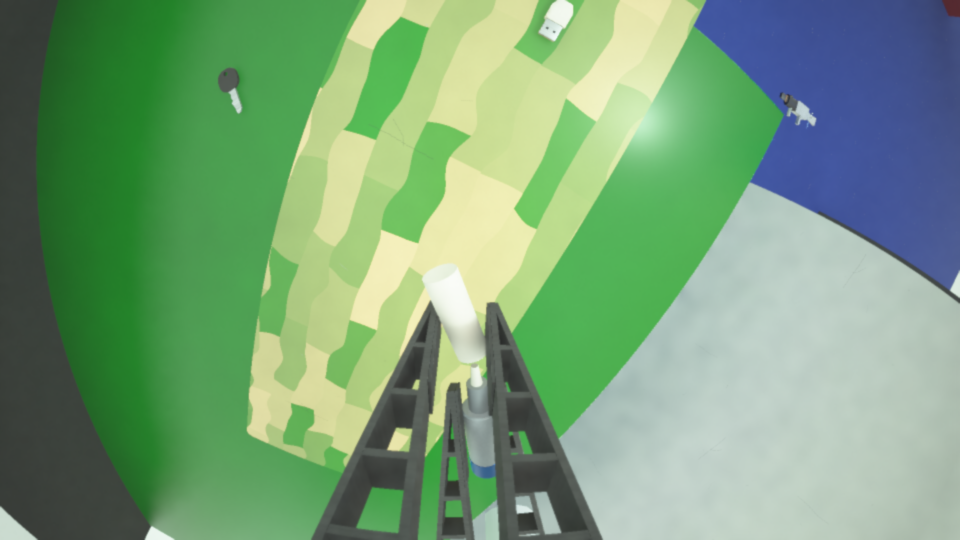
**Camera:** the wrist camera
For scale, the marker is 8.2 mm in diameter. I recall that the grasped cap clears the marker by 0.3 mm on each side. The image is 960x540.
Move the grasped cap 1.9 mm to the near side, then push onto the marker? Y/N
No. Tilt the grasped cap's tail end 13° right, pivoting on its leading end. Then make that move, and slide it straight on.

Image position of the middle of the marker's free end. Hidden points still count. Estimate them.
(474, 365)

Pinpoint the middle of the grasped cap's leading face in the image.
(473, 352)

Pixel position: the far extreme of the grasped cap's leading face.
(472, 343)

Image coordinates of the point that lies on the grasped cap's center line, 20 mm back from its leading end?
(452, 303)

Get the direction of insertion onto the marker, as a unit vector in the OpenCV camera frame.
[0.08, 0.89, 0.45]

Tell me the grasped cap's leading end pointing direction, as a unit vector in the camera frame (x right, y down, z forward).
[0.31, 0.85, 0.43]

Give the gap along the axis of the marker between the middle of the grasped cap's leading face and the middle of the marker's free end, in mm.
4.1

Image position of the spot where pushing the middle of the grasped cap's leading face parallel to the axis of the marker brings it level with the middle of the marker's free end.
(474, 361)

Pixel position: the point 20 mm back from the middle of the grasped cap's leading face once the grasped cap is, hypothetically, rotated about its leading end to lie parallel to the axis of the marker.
(467, 301)
